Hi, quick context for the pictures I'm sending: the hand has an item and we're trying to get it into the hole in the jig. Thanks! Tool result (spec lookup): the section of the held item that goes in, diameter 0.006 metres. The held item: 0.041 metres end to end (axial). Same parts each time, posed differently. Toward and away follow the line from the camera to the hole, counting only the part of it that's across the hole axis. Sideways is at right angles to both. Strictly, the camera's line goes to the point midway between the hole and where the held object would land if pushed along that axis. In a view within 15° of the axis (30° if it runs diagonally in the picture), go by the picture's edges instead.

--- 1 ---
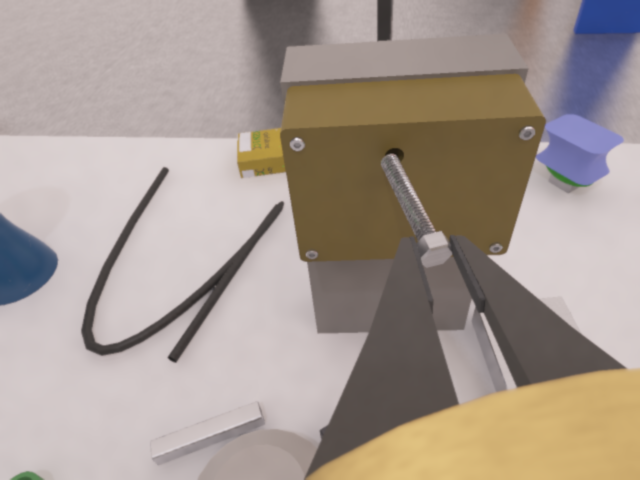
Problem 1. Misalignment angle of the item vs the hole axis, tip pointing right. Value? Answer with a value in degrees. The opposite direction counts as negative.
-13.9
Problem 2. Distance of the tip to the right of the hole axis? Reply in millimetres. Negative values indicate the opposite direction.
-2.0
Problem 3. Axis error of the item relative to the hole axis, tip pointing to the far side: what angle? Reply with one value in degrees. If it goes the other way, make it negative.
-10.6
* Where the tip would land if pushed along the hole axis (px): (388, 156)
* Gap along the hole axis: 2.4 mm

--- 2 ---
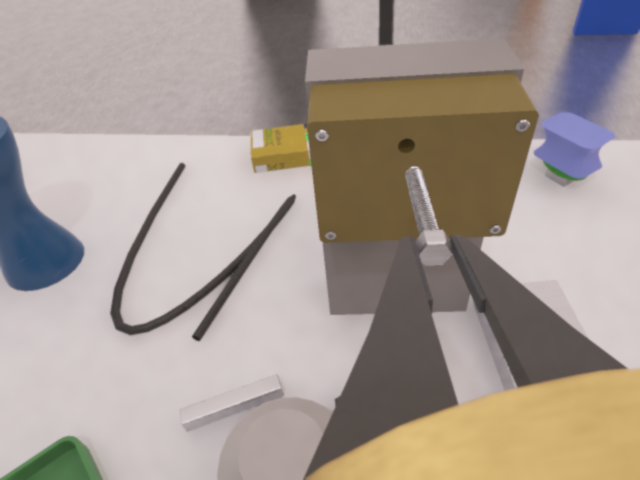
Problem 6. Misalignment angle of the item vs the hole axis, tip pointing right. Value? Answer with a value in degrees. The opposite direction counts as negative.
-2.3
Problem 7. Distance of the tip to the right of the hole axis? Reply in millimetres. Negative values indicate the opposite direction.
0.7
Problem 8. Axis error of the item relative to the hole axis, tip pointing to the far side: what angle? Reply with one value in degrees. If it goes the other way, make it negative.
2.9
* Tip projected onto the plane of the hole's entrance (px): (406, 137)
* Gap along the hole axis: 22.5 mm

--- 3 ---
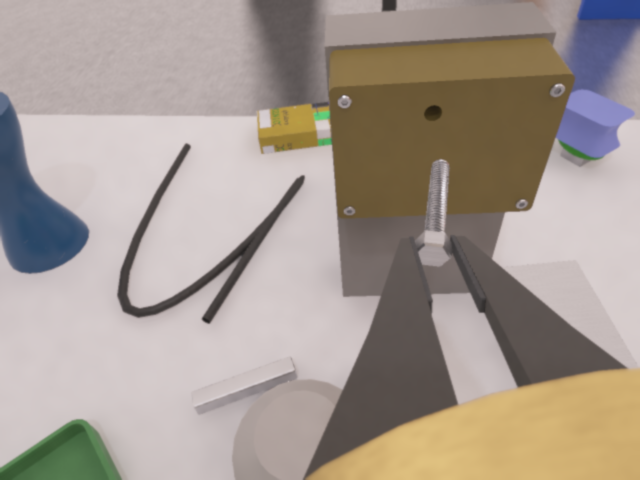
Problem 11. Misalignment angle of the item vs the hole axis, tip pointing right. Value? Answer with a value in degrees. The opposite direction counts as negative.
11.3
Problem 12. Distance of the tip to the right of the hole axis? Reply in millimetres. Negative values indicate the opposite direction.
-2.0
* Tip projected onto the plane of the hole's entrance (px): (430, 127)
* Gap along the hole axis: 24.0 mm

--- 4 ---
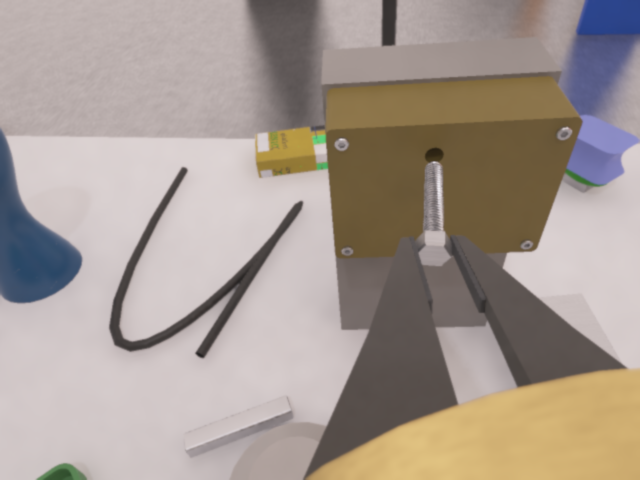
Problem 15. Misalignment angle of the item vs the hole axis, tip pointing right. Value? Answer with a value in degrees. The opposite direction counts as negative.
8.0
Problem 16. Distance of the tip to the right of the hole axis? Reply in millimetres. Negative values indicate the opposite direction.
-1.1
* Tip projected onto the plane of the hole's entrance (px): (431, 157)
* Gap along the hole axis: 6.4 mm

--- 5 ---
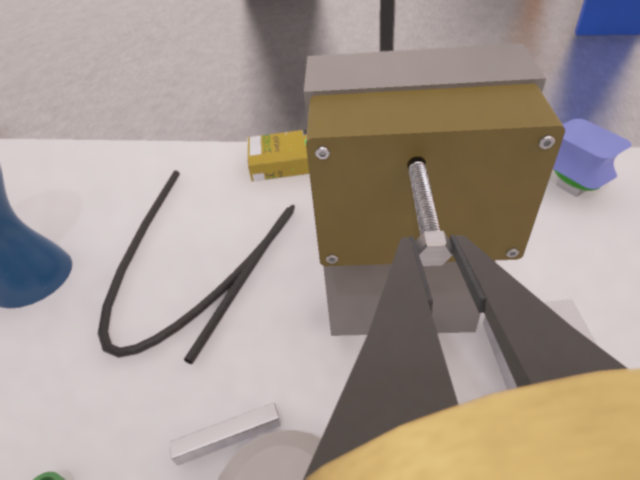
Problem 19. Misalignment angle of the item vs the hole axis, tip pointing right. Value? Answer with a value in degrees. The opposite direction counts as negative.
0.0
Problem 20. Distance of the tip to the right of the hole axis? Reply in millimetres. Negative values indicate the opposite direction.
0.0
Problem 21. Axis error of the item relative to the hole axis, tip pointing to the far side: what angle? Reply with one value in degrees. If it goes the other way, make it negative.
0.0
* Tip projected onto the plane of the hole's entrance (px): (416, 164)
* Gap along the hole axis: 2.4 mm

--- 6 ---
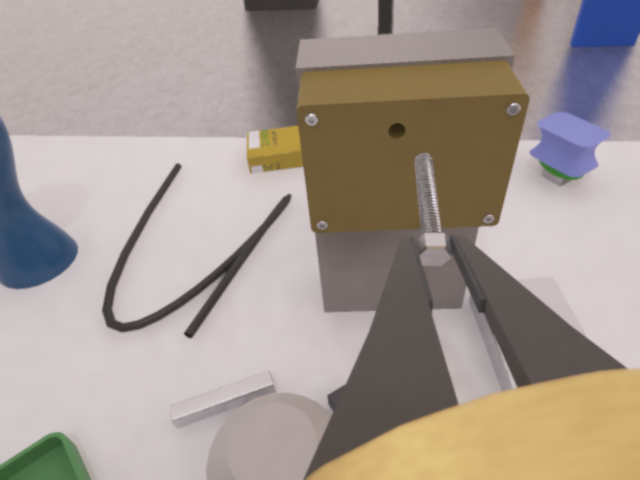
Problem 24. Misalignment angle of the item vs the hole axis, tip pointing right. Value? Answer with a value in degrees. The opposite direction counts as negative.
4.1
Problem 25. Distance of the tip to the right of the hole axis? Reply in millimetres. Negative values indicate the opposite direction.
7.1
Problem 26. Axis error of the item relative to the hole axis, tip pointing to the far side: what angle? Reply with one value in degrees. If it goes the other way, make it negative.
-6.9
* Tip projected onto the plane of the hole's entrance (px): (414, 121)
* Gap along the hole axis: 25.7 mm

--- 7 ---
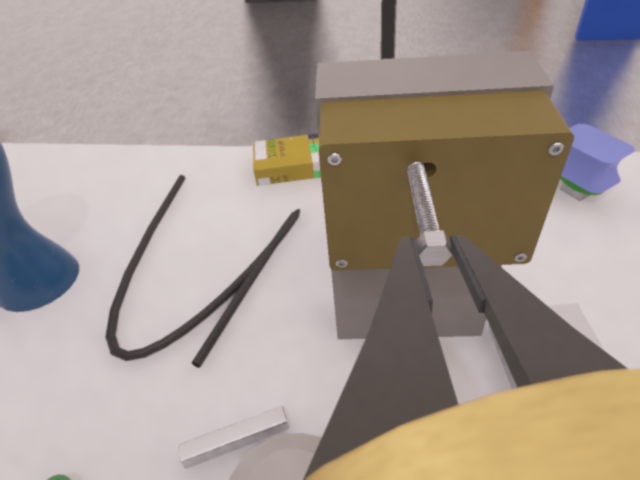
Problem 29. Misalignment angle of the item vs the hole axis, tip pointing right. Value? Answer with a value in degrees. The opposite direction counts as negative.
-0.6
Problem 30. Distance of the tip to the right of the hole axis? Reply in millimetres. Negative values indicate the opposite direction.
-3.6
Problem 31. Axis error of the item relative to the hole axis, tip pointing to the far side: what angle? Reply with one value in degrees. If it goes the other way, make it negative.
-0.4
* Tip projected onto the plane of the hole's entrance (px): (414, 163)
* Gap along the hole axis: 2.9 mm

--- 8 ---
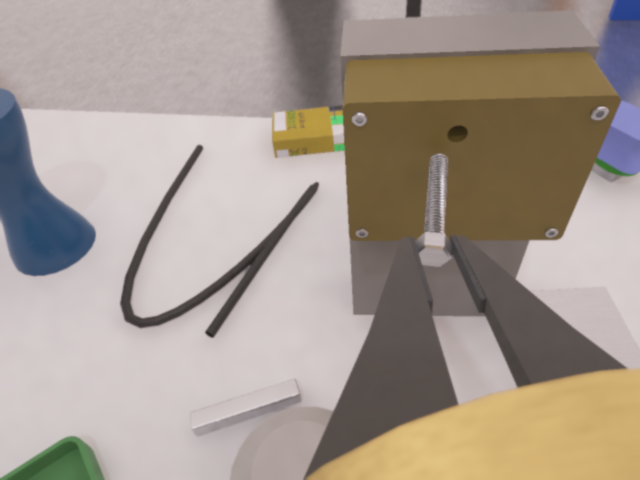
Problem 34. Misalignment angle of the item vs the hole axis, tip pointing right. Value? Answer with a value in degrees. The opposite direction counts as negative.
8.5
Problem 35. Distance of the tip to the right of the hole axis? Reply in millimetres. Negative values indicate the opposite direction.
-7.4
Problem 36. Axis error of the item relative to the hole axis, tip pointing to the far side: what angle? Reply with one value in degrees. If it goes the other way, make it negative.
-2.3
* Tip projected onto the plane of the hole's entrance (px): (437, 151)
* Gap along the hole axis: 4.5 mm
